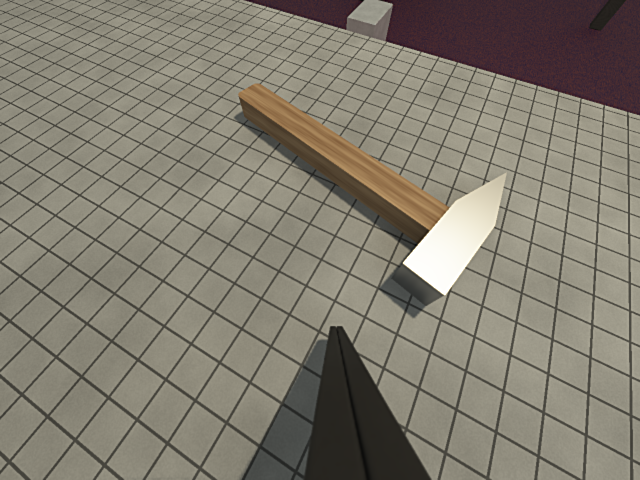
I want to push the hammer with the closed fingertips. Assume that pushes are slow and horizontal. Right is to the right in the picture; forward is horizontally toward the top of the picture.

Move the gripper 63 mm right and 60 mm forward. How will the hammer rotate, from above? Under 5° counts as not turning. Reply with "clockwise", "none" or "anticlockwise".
none

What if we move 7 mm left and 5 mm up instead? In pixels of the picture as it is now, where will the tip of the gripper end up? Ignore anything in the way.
(322, 334)

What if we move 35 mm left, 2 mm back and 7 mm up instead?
(265, 337)

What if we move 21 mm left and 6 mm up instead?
(292, 334)

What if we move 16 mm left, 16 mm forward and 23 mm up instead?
(302, 293)

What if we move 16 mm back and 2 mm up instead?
(337, 369)

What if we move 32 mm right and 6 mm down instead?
(395, 337)
